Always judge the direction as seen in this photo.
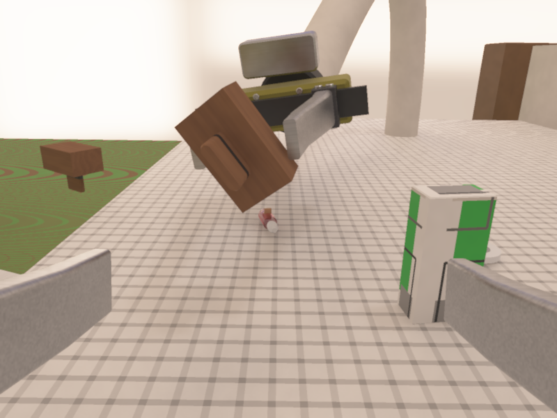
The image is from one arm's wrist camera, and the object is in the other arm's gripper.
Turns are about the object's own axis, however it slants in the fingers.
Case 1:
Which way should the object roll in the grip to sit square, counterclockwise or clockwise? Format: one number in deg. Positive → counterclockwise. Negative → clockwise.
-28
